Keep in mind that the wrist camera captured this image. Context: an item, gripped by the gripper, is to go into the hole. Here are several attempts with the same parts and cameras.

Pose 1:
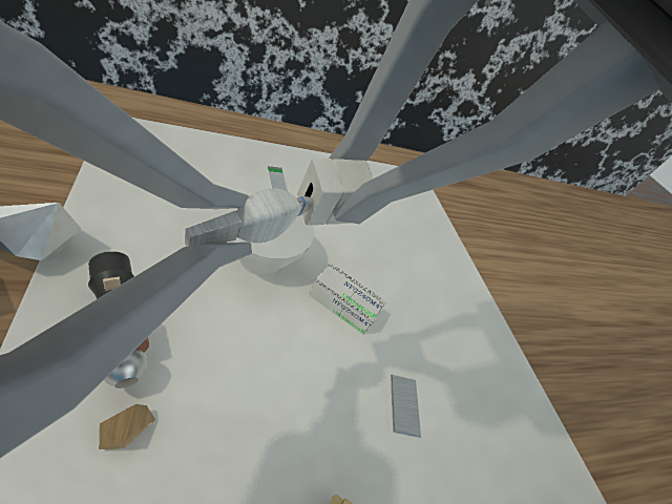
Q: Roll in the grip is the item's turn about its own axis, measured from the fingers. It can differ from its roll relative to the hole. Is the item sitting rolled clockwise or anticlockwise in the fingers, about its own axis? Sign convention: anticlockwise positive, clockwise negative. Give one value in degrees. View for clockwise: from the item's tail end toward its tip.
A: 32

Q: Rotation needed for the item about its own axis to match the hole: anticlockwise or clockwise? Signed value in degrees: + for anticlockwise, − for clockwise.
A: 2

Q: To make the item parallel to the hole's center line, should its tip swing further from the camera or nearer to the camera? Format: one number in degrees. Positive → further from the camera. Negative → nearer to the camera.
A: -10

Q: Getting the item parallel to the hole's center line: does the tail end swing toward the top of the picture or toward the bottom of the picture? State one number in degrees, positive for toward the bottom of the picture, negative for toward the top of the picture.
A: -13
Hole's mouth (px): (308, 193)
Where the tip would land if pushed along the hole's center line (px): (311, 203)
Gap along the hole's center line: 0.5 mm

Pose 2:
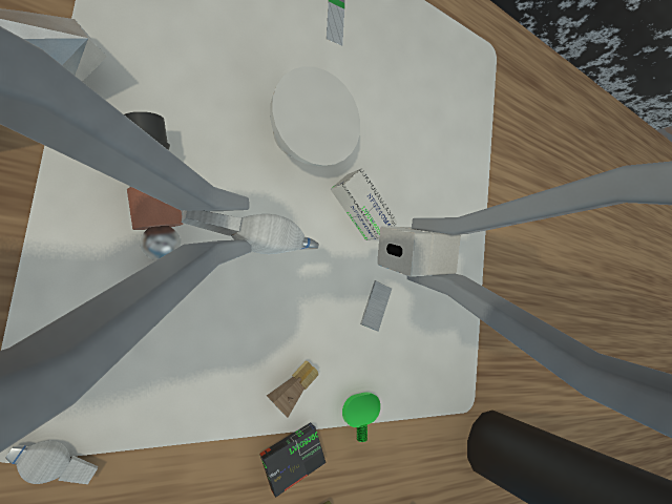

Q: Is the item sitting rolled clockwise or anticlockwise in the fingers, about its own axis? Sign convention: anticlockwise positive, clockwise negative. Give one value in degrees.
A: 8

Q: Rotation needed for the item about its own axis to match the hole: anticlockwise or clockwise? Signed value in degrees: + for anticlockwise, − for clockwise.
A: -15

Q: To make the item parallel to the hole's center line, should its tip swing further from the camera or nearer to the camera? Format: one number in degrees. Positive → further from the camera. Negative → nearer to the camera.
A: -2

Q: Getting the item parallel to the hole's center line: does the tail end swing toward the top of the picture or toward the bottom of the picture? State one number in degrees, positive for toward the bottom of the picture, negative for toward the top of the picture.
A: 13
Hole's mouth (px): (394, 250)
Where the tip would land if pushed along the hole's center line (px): (380, 245)
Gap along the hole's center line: 29.7 mm
